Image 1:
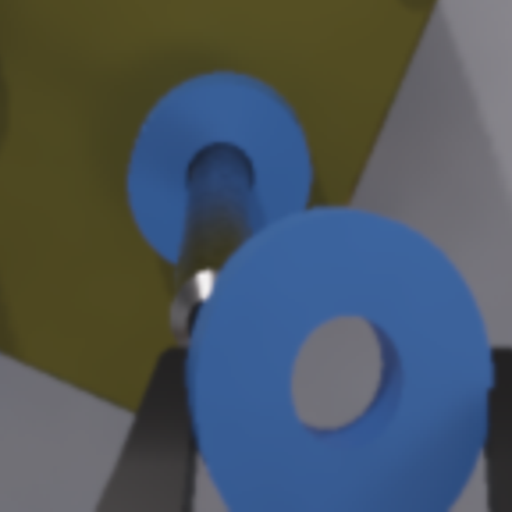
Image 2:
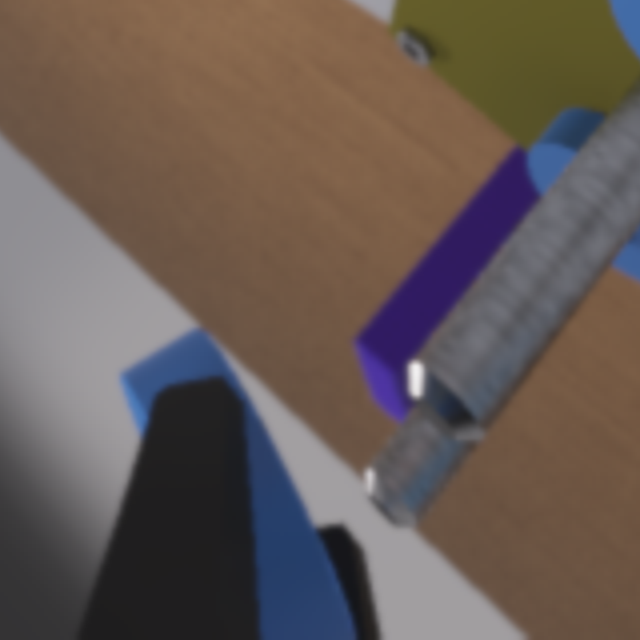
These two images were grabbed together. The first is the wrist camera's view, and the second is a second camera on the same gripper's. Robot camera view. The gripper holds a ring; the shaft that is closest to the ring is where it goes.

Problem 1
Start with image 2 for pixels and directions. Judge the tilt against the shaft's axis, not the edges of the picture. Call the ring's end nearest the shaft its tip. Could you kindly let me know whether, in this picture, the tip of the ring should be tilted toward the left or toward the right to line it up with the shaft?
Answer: The tip should be tilted toward the left.
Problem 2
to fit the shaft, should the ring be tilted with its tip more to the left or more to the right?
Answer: left
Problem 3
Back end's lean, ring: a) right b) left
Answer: b
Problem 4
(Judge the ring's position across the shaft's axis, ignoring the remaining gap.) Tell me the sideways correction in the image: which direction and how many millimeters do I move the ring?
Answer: Right, 5.6 mm
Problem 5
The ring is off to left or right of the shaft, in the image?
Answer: Left
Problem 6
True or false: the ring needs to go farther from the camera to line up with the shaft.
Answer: True
